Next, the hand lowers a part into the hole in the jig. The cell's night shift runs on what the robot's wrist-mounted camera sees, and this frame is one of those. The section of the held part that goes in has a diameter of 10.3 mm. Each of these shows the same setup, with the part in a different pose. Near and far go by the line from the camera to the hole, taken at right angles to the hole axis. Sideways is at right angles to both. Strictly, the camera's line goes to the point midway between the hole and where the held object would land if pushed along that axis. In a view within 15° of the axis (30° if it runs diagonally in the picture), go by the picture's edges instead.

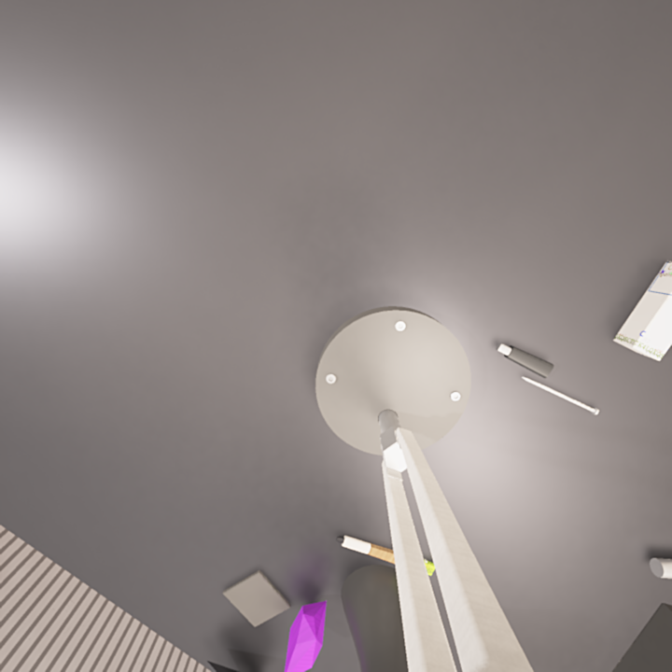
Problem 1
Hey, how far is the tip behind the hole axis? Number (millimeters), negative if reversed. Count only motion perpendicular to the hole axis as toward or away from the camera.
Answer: 0.0
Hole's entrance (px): (387, 418)
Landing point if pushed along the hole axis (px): (387, 418)

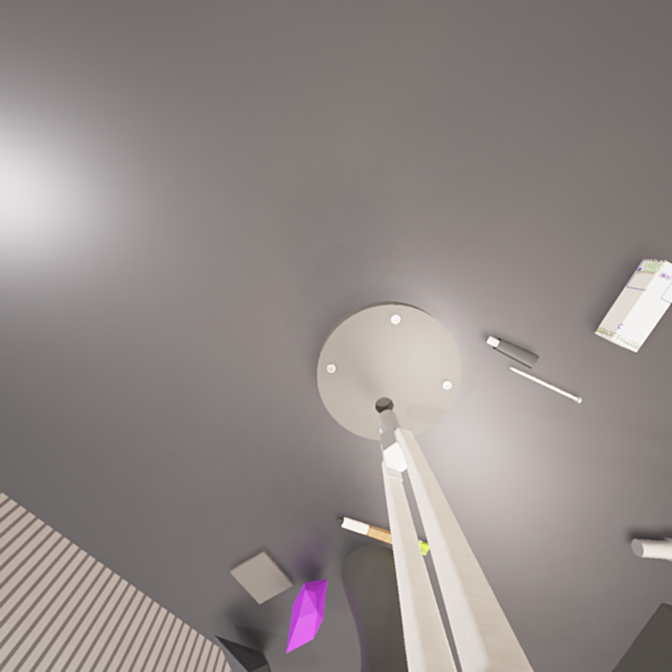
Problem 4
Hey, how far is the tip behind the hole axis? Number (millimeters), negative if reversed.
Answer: 0.0
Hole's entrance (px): (384, 405)
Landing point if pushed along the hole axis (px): (384, 405)

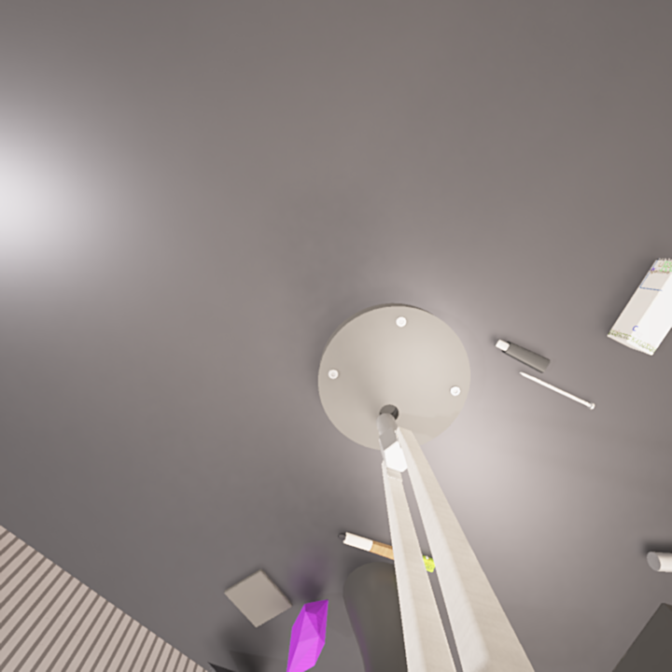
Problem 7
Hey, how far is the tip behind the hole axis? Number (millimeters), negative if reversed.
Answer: 2.2
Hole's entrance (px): (389, 413)
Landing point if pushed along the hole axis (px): (384, 418)

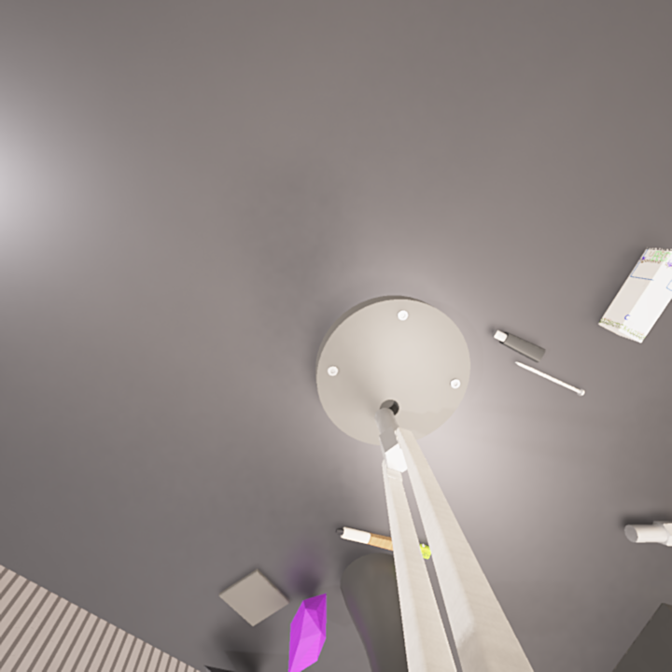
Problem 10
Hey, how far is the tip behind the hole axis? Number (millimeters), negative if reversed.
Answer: 2.6
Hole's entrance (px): (389, 408)
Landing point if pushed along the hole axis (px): (384, 416)

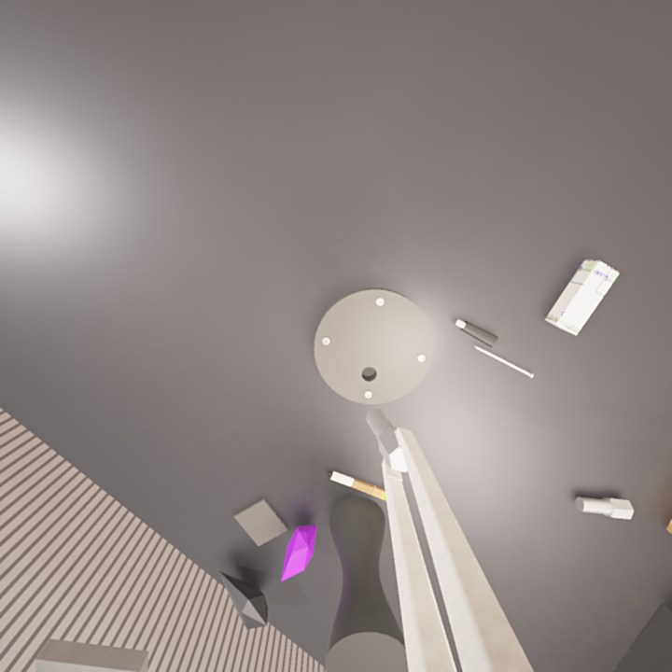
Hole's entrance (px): (369, 374)
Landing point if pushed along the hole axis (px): (366, 374)

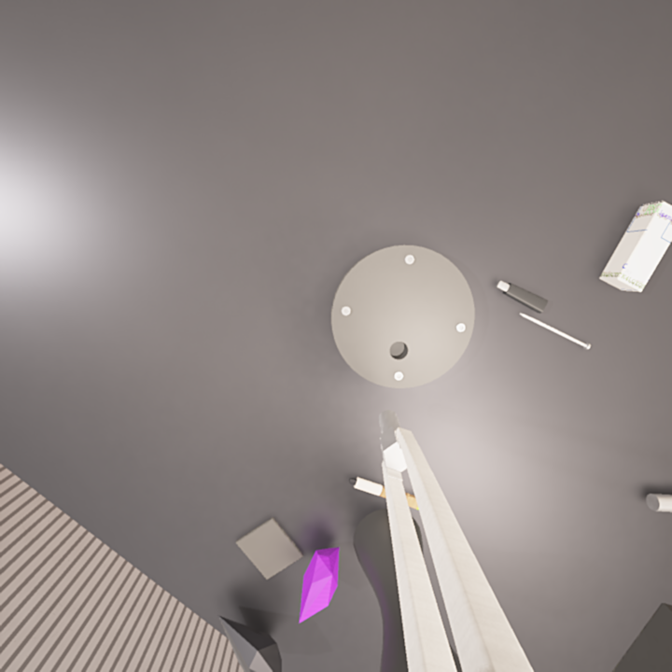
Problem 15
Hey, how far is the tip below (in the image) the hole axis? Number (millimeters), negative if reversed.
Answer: 33.1
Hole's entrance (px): (398, 350)
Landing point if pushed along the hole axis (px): (382, 405)
